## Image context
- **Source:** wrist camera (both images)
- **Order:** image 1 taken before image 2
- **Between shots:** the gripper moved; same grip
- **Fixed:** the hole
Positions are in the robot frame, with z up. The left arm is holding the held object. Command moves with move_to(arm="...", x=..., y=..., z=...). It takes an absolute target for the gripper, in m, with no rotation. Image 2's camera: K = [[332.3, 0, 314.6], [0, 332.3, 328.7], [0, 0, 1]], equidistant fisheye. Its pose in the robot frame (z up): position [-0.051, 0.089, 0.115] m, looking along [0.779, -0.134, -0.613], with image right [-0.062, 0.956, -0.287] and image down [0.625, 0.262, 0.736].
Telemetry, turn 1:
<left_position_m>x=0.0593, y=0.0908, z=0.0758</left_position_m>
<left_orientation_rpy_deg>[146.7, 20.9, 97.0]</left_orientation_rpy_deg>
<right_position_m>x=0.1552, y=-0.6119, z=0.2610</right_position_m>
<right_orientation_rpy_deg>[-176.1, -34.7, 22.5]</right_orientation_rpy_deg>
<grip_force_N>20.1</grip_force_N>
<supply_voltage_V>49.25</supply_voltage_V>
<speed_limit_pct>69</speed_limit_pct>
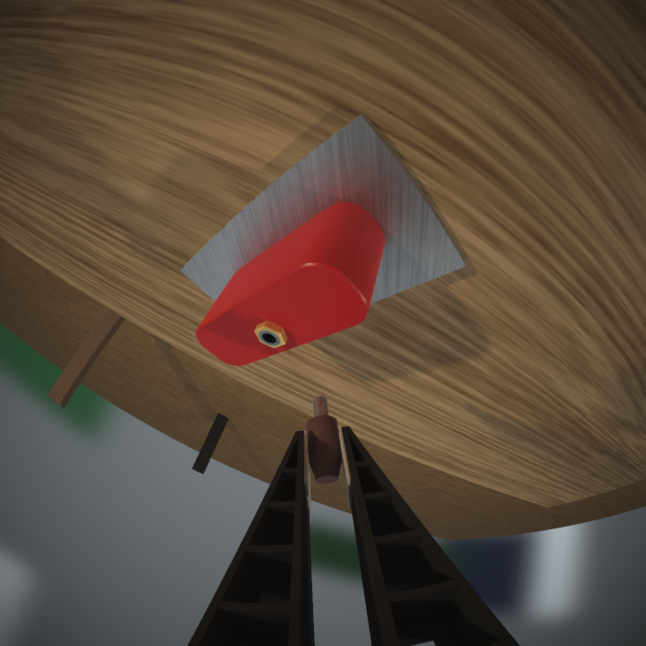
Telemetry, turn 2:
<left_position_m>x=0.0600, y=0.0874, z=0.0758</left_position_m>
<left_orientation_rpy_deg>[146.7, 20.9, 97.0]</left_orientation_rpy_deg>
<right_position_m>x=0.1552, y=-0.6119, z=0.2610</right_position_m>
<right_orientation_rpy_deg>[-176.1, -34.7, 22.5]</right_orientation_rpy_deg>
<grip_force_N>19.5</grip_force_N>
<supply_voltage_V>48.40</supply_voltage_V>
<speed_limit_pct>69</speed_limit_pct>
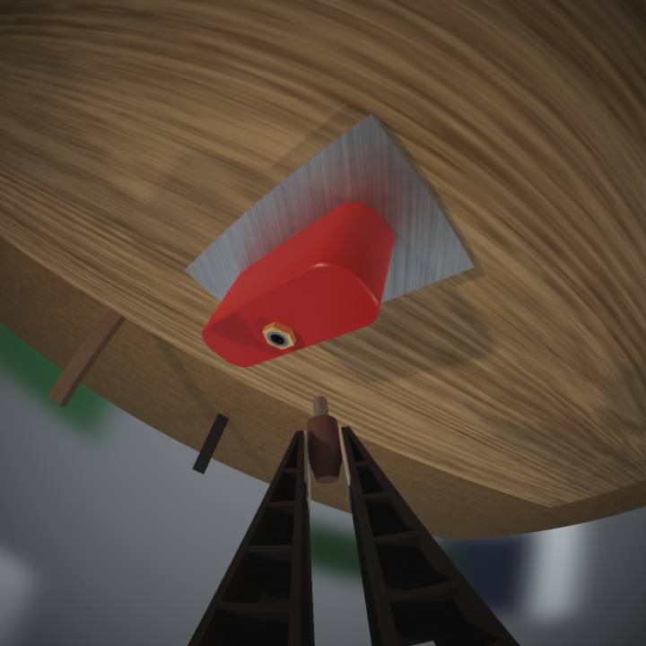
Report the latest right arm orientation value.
[-176.1, -34.7, 22.5]
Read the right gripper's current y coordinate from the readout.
-0.6119
